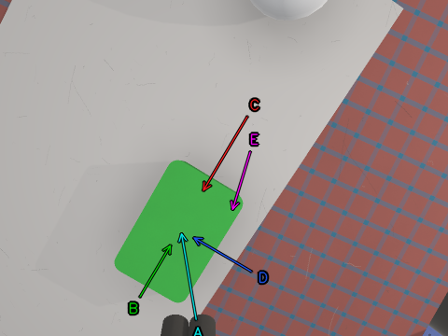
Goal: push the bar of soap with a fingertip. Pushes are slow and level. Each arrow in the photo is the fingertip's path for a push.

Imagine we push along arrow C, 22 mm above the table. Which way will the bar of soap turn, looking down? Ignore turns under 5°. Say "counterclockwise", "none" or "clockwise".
none

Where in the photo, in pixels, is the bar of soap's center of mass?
(179, 229)

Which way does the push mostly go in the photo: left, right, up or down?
down
